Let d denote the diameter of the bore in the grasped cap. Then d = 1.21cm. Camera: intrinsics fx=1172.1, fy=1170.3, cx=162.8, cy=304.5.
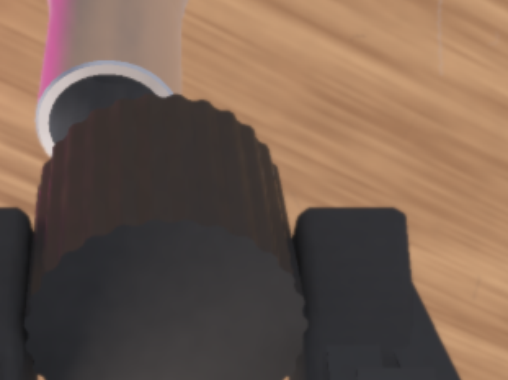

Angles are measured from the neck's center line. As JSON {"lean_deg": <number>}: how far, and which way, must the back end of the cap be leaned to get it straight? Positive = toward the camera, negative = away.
{"lean_deg": -4}
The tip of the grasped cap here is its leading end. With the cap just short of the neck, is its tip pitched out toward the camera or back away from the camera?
Back away from the camera
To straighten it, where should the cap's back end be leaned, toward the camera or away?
It should be leaned away from the camera.
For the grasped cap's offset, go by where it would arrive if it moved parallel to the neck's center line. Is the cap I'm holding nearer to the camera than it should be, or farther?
It's nearer than it should be.
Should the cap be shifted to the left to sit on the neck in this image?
Yes
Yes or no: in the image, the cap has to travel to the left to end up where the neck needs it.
Yes
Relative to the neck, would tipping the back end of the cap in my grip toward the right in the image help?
No
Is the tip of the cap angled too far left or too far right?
Too far left
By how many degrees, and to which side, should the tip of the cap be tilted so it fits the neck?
2° to the right
